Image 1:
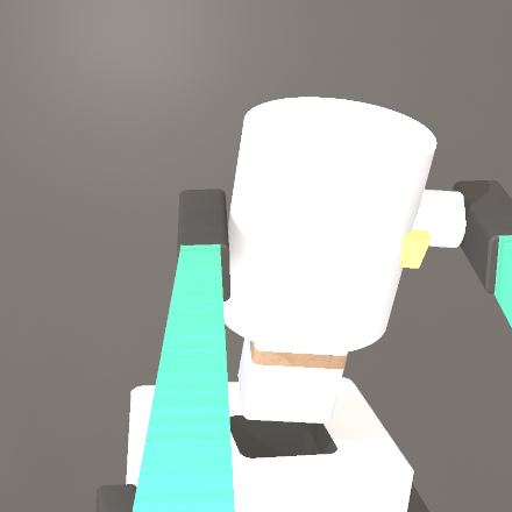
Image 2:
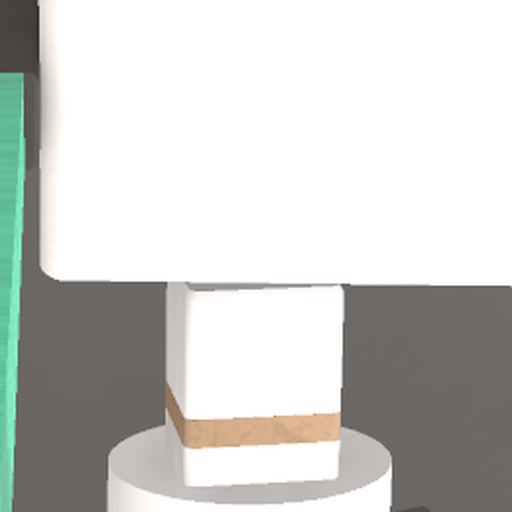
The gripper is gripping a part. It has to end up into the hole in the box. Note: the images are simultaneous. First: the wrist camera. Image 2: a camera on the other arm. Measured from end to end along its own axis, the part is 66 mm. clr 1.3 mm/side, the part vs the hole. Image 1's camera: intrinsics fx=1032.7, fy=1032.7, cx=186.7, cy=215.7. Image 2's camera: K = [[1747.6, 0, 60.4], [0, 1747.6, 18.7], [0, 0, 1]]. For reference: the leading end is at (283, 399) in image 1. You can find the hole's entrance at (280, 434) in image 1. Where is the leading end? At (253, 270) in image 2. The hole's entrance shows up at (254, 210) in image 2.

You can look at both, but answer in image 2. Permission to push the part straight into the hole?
Not yet. Tilt the part's rear end 13° further from the camera, pivoting on its leading end. Roll it 8° anticlockwise, as seen from its rear end. Then push it straight in.
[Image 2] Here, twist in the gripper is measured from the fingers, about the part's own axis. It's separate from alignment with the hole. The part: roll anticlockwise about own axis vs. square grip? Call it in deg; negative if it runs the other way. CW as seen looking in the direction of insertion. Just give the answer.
2
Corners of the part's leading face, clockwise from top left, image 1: (239, 375), (319, 380), (328, 423), (244, 419)
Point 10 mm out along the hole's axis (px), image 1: (285, 394)
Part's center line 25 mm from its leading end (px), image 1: (302, 308)
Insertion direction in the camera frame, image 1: [-0.07, 0.93, 0.35]
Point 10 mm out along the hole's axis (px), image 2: (251, 283)
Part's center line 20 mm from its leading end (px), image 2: (250, 426)
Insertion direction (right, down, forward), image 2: [0.00, -0.92, -0.40]
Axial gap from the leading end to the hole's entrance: 8 mm
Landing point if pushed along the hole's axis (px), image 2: (256, 208)
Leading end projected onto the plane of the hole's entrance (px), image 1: (279, 433)
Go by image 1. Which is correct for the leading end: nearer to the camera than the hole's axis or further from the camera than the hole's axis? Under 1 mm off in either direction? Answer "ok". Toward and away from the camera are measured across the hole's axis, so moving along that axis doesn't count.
ok
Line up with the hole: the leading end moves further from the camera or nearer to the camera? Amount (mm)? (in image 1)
0 mm
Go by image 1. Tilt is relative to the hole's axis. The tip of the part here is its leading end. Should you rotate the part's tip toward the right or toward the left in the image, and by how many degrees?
Toward the right, 4°
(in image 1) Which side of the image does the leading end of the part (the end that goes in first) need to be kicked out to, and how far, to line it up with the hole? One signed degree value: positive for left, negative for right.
-4°
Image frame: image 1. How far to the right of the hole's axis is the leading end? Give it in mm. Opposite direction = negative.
0
